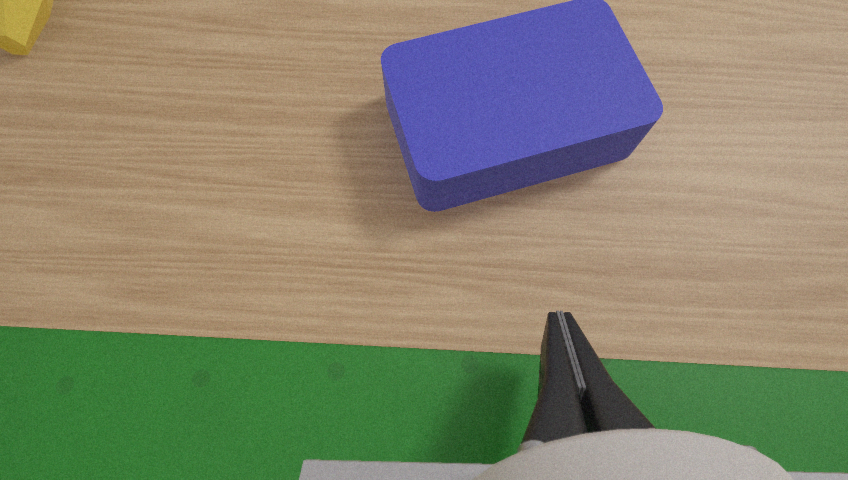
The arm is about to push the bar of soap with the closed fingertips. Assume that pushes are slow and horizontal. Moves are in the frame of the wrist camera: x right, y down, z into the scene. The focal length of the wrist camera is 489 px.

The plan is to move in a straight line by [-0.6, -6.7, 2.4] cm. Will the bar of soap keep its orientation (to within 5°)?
Yes
